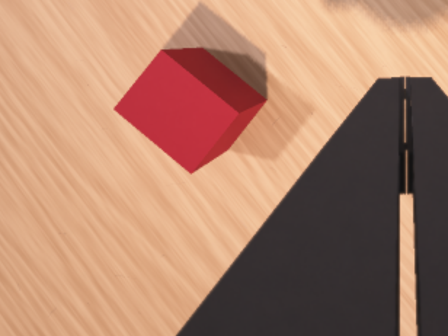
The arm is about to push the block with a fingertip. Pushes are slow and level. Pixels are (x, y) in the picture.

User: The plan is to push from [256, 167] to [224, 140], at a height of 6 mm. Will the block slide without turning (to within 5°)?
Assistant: No.
